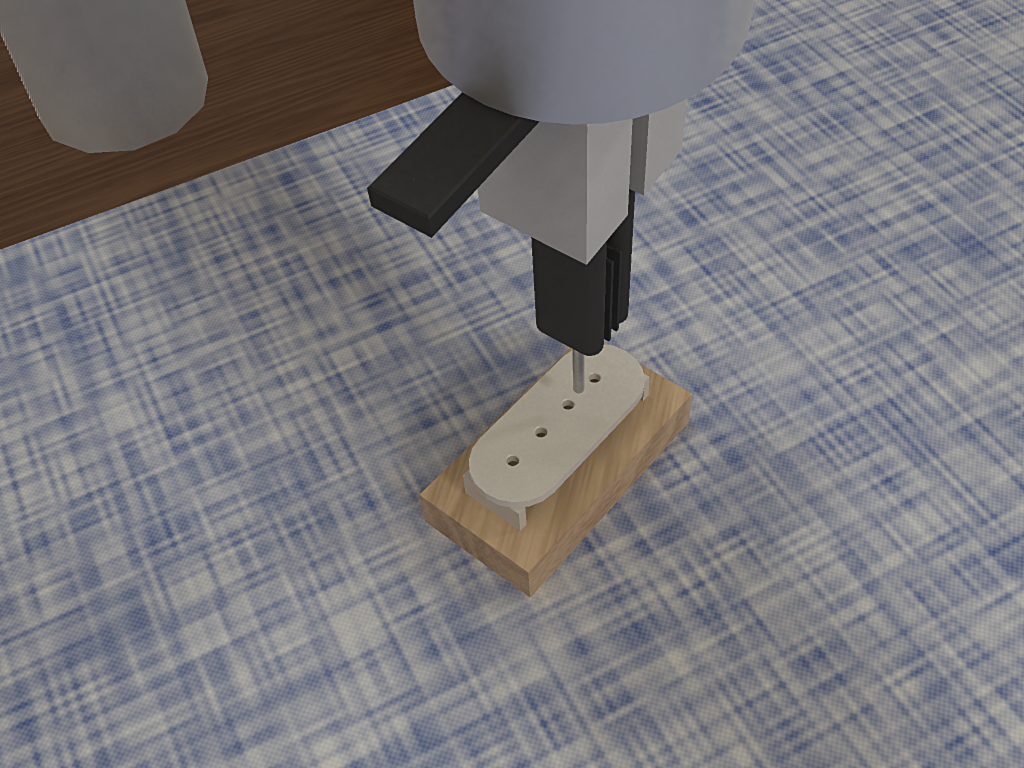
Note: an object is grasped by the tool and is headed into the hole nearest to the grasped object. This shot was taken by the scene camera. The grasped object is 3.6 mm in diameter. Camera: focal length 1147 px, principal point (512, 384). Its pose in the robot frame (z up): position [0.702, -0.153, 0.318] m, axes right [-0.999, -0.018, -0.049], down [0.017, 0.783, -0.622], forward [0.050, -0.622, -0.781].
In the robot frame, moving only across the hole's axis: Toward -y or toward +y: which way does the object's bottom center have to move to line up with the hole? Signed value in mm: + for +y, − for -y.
-2.7
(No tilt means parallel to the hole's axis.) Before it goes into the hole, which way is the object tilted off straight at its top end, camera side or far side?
Camera side
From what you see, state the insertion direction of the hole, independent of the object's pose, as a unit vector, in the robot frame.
[0.00, 0.00, -1.00]
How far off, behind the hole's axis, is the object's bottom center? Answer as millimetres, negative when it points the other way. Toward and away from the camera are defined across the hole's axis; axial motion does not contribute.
-2.6
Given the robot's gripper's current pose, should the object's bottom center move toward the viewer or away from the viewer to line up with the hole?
away
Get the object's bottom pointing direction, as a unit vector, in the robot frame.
[0.00, -0.10, -1.00]
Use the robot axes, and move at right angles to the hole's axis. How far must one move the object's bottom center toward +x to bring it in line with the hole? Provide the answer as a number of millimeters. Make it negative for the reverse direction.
+3.4
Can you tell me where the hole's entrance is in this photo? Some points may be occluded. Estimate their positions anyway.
(568, 404)
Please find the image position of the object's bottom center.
(578, 389)
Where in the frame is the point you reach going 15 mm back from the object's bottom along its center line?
(578, 361)
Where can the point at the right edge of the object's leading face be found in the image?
(584, 389)
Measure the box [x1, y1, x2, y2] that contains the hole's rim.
[562, 399, 574, 408]
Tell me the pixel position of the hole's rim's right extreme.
(574, 404)
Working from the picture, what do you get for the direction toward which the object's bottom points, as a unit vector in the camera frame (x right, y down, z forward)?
[0.05, 0.54, 0.84]
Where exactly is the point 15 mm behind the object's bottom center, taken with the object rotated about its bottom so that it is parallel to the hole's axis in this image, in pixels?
(578, 358)
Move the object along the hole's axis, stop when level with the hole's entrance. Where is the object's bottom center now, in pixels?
(578, 410)
